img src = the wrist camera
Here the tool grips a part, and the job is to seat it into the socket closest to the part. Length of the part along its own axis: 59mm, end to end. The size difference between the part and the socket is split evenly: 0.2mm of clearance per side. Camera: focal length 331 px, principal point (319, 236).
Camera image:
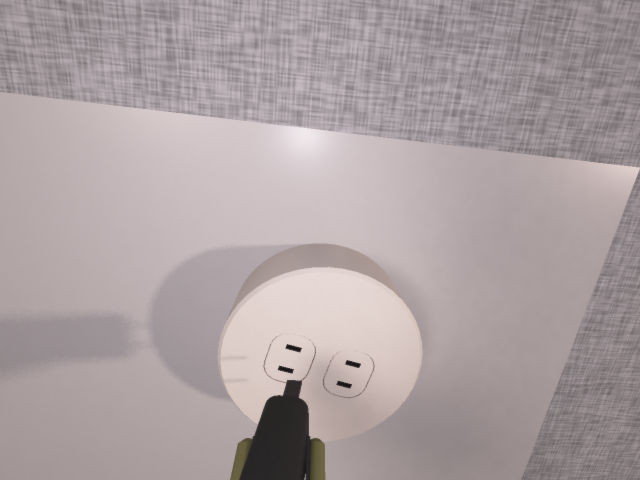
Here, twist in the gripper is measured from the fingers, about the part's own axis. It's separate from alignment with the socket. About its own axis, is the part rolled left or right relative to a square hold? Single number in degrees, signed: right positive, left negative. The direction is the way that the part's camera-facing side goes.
0
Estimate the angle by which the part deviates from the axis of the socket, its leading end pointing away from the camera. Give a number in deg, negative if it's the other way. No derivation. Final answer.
2
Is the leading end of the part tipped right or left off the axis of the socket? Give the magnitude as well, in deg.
Right, 8°
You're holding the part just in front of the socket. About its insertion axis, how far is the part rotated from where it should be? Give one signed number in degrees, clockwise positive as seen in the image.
-19°
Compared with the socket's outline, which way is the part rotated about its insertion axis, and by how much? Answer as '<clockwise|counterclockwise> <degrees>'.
counterclockwise 19
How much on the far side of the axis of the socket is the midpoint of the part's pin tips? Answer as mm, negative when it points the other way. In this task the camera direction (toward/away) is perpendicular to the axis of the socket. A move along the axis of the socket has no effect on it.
3.1
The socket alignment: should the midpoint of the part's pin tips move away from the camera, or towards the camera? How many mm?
Towards, 3.1 mm
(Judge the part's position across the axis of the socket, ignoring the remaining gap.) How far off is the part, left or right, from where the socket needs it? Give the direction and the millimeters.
3.4 mm right
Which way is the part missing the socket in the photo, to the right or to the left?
It's missing it to the right.
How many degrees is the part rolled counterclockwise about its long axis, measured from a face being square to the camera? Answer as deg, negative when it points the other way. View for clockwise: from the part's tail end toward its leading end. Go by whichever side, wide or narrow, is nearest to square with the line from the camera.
12
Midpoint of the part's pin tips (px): (295, 393)
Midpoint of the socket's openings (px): (289, 359)
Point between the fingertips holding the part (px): (282, 443)
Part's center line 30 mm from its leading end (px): (280, 455)
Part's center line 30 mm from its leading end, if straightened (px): (292, 458)
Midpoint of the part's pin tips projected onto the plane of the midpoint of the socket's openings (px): (296, 364)
